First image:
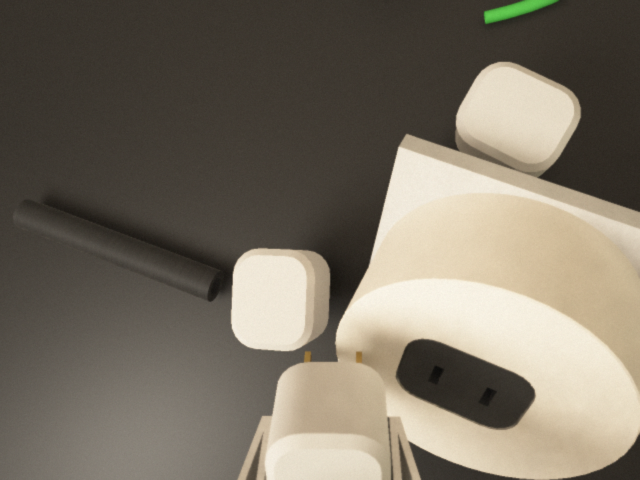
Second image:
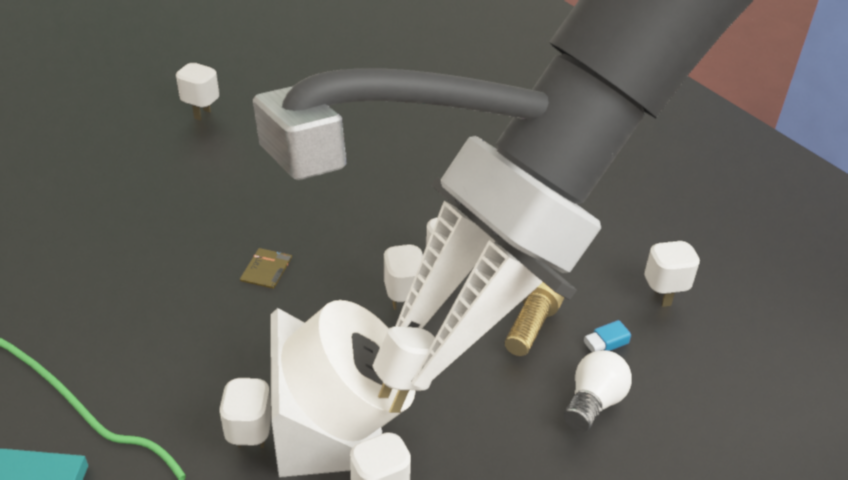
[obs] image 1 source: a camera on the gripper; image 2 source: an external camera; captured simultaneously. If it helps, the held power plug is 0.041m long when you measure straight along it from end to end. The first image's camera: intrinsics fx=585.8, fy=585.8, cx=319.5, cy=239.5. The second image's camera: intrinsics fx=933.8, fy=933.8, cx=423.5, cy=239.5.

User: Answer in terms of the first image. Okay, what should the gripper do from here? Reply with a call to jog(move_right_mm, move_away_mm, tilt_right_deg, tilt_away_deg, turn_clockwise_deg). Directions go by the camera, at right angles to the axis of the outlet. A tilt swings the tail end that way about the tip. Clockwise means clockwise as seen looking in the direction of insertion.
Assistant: jog(30.7, -7.4, -17, 20, 13)
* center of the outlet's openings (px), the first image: (461, 386)
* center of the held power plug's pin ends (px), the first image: (333, 360)
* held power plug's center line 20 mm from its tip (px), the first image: (331, 417)
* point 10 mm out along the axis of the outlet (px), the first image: (451, 421)
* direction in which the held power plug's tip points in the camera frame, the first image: [0.05, -0.44, 0.90]
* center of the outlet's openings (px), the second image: (369, 358)
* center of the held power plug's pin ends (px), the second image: (388, 405)
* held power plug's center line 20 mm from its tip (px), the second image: (402, 373)
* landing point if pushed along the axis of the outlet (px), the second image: (384, 408)
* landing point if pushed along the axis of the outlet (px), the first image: (338, 350)
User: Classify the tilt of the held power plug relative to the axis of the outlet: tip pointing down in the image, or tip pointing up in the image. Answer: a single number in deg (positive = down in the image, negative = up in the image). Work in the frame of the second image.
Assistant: 26.4
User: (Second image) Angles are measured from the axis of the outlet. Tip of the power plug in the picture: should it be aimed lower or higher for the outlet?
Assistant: higher
